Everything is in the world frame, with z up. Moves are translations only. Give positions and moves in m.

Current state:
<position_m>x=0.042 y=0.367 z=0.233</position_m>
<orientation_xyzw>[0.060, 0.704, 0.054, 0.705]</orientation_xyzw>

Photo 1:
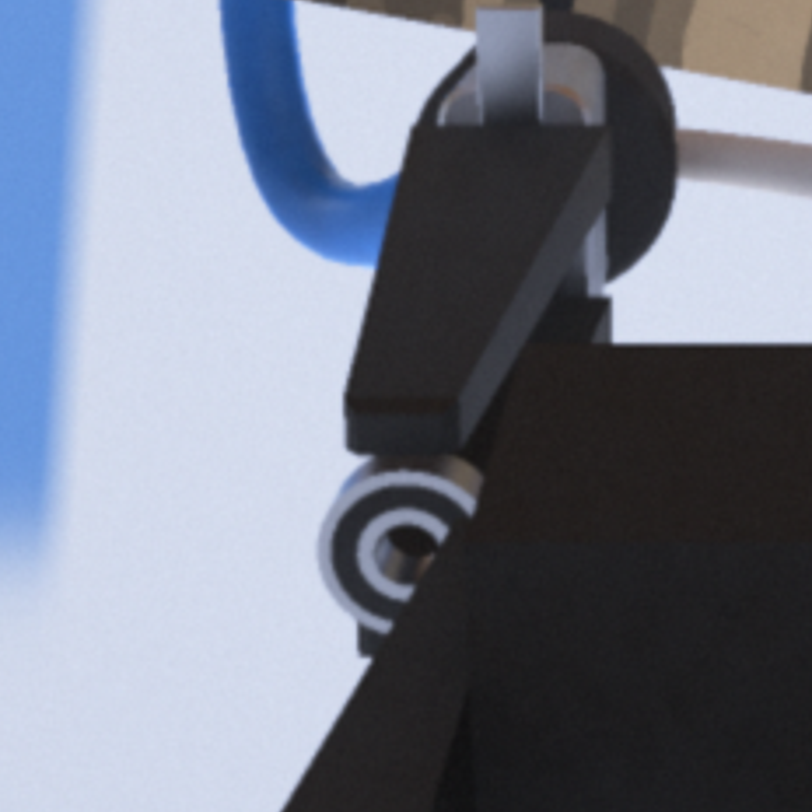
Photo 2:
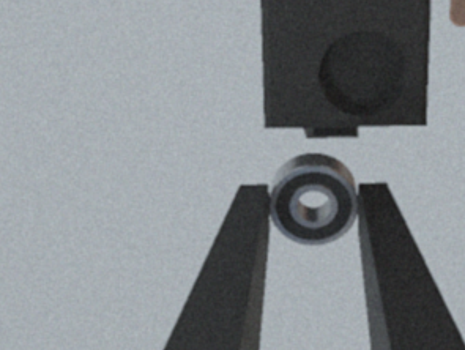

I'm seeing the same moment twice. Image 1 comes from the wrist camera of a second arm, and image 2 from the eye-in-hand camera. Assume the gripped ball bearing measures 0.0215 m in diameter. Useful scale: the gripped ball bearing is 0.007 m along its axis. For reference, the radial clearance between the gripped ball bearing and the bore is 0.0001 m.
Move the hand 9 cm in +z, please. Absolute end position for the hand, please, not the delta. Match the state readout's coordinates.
x=0.042 y=0.367 z=0.323
